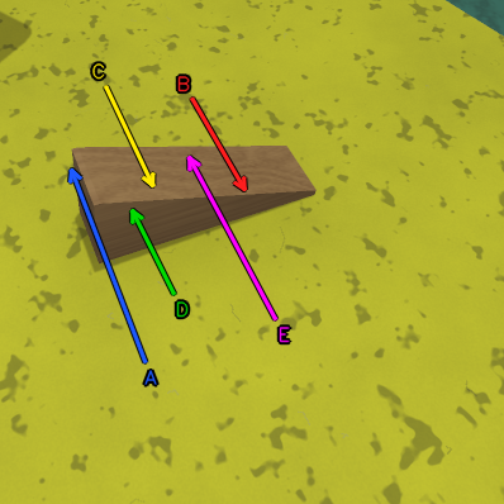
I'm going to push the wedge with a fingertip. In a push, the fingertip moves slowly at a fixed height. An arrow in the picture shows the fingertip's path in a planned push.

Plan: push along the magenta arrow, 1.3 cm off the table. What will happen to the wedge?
It slides, and turns counterclockwise by about 35° (seen from above).
